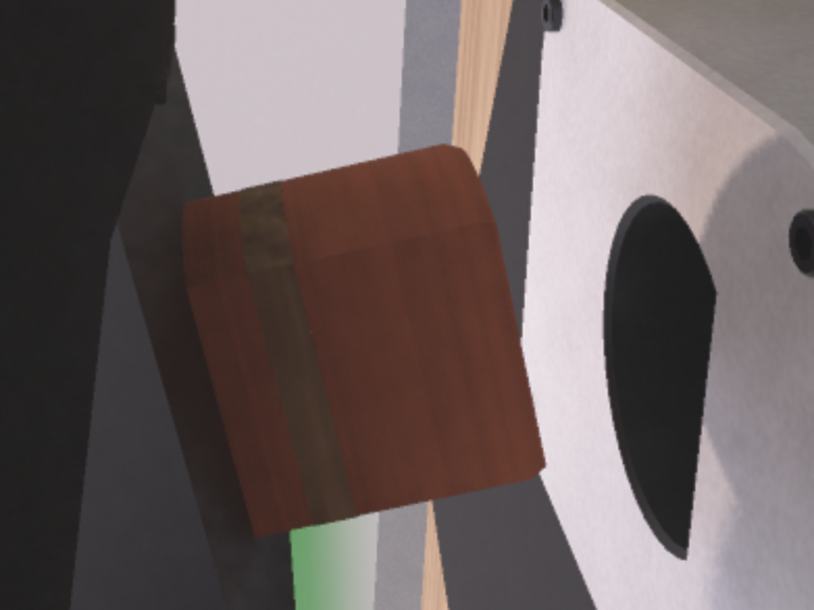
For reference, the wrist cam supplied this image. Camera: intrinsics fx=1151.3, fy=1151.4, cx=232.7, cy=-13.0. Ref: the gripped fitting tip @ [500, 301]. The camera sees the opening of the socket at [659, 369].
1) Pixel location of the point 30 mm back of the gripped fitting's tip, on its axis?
[158, 376]
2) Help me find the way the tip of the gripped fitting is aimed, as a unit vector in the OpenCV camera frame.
[0.97, -0.23, -0.05]
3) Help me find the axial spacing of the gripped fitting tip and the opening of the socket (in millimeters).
14 mm
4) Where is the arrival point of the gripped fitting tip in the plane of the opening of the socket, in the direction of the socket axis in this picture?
[669, 302]
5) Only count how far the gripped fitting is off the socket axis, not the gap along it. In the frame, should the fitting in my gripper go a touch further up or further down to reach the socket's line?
down
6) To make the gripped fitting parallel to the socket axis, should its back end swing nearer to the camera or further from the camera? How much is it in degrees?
nearer, 7°
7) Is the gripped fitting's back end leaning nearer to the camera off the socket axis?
no
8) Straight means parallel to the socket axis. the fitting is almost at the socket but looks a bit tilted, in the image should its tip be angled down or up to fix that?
its tip should be angled down.
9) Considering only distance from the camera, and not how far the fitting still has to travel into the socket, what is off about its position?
It is too close to the camera
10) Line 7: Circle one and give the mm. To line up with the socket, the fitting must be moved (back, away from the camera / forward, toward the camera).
Back, away from the camera, 4 mm
